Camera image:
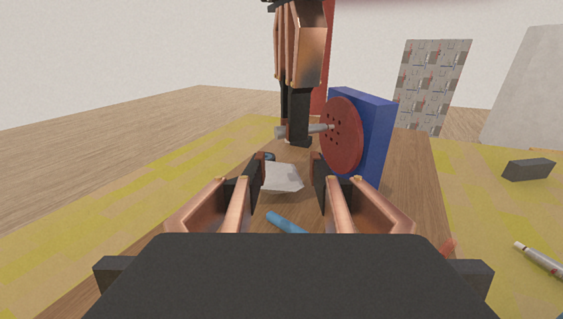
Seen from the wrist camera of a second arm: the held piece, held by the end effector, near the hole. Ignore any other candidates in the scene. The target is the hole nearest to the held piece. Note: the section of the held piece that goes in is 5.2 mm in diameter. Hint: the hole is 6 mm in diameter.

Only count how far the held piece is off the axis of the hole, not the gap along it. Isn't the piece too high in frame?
No
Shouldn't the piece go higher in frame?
Yes
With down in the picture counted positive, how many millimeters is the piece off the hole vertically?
3.4 mm
